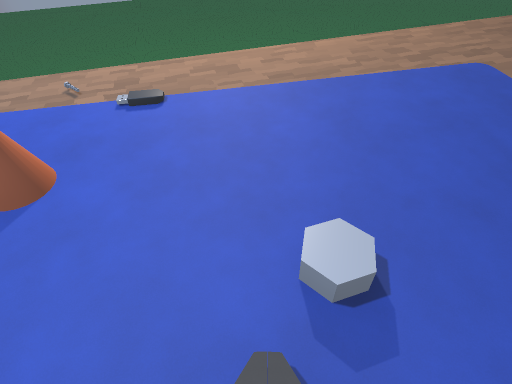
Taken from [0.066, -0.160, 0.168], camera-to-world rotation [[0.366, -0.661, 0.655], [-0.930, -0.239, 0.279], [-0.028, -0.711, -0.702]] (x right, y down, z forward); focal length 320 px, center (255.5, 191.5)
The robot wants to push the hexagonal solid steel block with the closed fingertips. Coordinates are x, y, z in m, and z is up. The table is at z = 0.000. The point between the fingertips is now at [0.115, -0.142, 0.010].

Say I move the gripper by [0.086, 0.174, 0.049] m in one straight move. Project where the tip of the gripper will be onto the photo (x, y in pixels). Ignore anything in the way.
[71, 106]

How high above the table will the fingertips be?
0.060 m

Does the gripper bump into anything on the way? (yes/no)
no
